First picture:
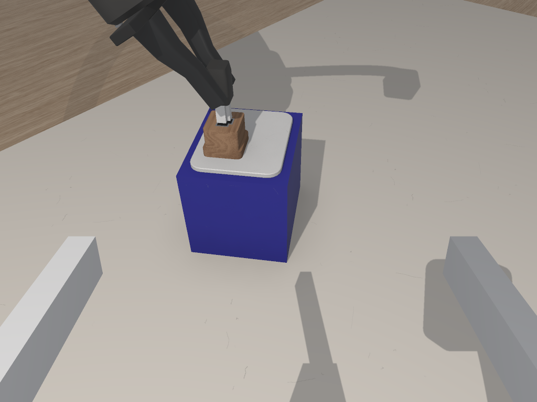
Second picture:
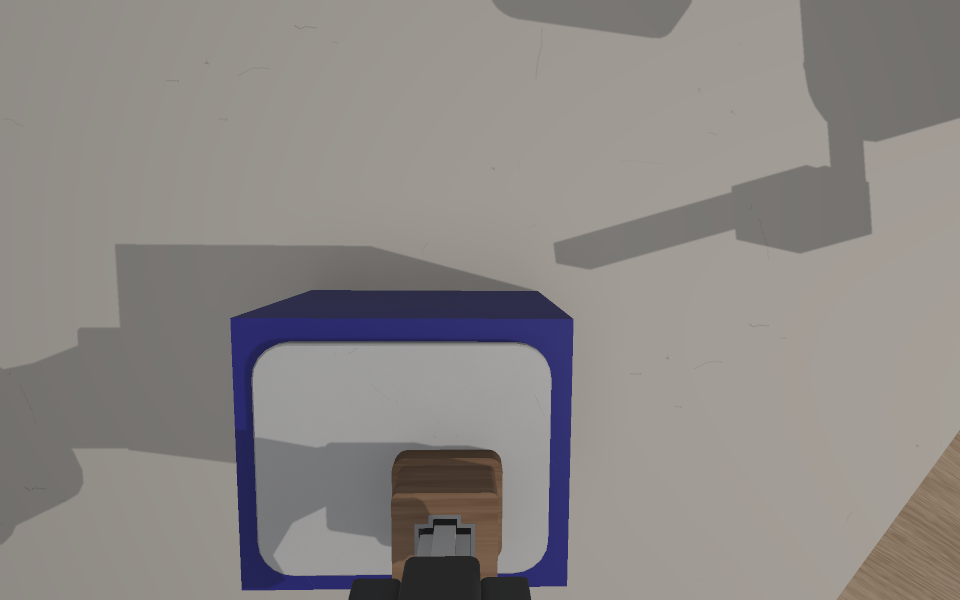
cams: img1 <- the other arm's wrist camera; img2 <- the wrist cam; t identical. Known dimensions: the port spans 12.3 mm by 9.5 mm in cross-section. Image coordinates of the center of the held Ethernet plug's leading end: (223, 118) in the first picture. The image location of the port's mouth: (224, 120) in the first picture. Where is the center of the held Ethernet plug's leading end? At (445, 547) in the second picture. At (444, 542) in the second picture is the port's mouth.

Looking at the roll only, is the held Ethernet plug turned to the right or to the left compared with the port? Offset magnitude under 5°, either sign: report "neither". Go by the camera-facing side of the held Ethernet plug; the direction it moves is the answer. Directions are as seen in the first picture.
neither
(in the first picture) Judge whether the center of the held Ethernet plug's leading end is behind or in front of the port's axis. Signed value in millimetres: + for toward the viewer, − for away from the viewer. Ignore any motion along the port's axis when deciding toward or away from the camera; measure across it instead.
+0.1
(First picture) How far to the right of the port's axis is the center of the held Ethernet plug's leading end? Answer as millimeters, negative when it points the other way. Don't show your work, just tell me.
-0.2
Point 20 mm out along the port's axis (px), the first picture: (221, 95)
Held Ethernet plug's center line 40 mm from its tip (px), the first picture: (217, 65)
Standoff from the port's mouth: 1.8 mm
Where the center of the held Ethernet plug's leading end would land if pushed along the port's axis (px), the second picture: (445, 543)
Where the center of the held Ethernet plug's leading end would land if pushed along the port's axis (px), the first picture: (223, 120)
